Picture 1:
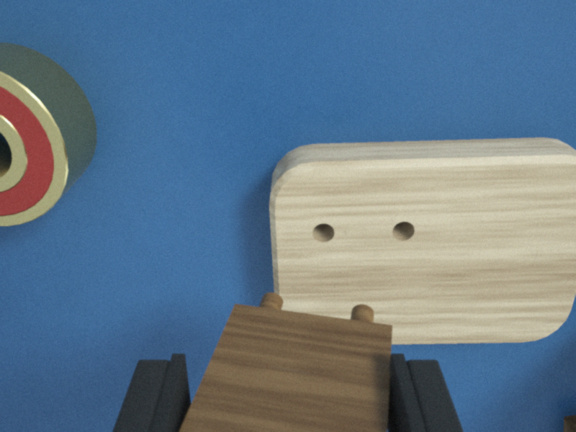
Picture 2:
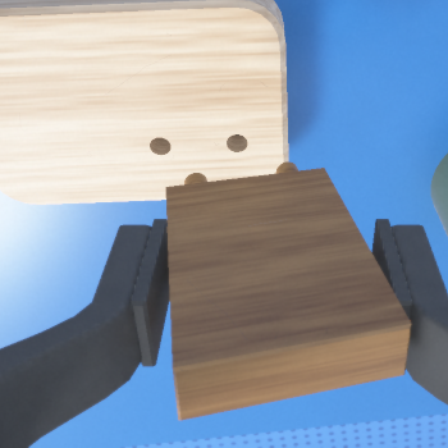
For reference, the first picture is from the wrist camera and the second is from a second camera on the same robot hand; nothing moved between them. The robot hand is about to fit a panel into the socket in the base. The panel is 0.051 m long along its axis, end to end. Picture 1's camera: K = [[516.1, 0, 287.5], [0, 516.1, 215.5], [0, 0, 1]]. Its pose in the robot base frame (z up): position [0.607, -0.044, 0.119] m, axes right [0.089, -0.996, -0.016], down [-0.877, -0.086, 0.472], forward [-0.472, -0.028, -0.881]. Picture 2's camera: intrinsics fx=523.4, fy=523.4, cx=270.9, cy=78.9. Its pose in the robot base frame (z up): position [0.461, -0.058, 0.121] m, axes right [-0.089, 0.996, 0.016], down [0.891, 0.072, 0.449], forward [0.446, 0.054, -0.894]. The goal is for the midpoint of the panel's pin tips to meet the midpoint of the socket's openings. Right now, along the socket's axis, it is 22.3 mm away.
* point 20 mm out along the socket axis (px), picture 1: [373, 276]
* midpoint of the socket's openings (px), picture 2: [198, 144]
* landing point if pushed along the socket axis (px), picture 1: [314, 252]
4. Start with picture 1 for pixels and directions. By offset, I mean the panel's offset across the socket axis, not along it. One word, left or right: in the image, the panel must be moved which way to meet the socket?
right
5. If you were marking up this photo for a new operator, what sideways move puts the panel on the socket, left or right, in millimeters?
Right, 13.5 mm
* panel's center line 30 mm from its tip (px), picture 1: [291, 414]
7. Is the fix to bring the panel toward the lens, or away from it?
Toward the lens, 4.4 mm.
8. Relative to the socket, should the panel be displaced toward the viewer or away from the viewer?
Toward the viewer
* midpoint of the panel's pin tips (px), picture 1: [317, 304]
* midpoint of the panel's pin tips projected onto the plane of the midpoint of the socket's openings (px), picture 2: [244, 123]
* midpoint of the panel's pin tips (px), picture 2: [241, 175]
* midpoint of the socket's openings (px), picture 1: [363, 232]
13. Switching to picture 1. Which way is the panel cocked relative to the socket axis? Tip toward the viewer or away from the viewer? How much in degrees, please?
toward, 2°
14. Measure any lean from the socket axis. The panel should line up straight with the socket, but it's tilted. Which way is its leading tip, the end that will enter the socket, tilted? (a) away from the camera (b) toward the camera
b
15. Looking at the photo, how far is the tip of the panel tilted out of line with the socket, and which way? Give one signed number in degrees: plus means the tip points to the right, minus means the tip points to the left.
11°
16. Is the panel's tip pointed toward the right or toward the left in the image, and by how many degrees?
Toward the right, 11°
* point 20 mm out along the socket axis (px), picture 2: [189, 192]
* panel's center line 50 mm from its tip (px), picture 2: [295, 366]
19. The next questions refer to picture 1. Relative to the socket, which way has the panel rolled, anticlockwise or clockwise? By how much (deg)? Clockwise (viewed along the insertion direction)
clockwise, 2°
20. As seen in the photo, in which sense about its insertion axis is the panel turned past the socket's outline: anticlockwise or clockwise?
clockwise
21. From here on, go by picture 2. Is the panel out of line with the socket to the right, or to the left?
right
